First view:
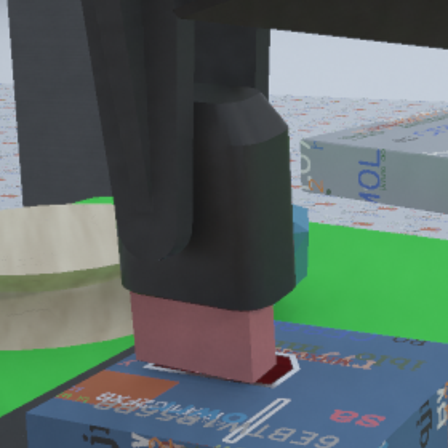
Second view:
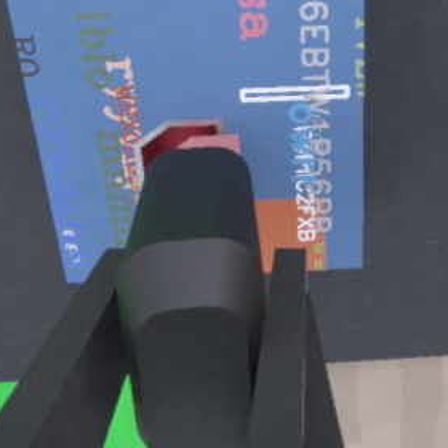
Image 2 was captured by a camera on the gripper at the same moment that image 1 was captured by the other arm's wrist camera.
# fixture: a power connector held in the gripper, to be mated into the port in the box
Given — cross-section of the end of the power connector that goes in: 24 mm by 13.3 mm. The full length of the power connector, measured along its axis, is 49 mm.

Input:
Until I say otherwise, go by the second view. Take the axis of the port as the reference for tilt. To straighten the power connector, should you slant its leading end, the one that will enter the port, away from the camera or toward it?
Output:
toward

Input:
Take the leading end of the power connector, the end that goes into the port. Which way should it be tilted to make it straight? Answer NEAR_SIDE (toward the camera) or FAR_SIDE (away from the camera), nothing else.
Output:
NEAR_SIDE

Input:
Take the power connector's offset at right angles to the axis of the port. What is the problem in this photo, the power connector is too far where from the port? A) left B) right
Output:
B

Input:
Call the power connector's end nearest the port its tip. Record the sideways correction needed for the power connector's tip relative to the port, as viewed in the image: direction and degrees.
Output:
Right, 5°

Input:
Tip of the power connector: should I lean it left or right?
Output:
Right.

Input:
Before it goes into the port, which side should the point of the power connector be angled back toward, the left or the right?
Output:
It should be angled back toward the right.
